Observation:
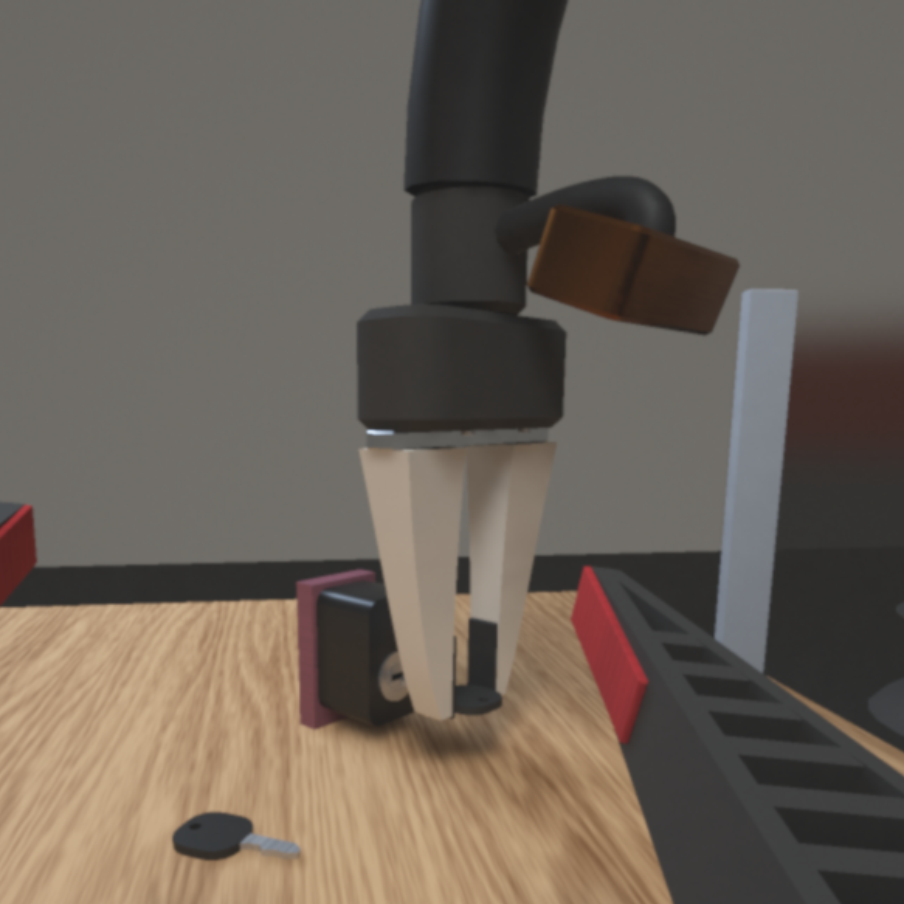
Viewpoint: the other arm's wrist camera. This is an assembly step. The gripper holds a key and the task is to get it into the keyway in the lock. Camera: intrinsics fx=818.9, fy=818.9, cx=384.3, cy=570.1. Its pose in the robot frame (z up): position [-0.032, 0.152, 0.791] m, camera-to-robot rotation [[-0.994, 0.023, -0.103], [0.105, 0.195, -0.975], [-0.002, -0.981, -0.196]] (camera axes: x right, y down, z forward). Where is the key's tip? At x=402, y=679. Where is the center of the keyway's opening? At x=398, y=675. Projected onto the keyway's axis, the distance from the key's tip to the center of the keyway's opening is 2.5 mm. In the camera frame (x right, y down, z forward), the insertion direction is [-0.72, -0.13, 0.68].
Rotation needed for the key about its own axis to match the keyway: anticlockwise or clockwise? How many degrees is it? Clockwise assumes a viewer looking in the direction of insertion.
Hard to tell from this view: somewhere between 10 deg clockwise and 22 deg anticlockwise. A closer look or another angle would help.

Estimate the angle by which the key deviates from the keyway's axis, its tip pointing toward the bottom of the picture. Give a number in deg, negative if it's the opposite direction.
0

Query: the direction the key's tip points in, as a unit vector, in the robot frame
[0.64, -0.76, 0.00]

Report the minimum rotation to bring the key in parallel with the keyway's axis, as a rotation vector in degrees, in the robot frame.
[0, 0, 0]

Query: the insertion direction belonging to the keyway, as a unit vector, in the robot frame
[0.64, -0.76, 0.00]
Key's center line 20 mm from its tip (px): x=439, y=690
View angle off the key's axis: 50 deg
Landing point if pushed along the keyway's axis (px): x=397, y=677
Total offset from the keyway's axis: 0.8 mm
